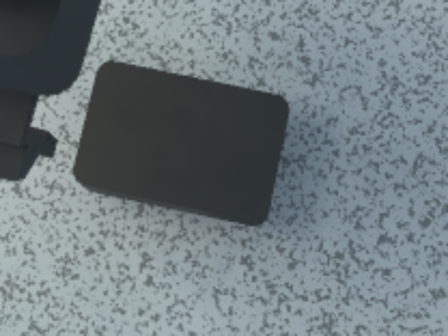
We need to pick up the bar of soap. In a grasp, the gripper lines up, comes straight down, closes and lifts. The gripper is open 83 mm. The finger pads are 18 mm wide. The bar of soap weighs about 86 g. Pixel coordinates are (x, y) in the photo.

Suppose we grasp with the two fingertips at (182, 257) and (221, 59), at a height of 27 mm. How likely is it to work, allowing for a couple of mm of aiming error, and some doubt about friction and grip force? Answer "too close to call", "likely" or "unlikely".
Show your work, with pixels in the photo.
Way in: clear.
Between the pads: nothing. They close 2 mm short of it.
Answer: unlikely
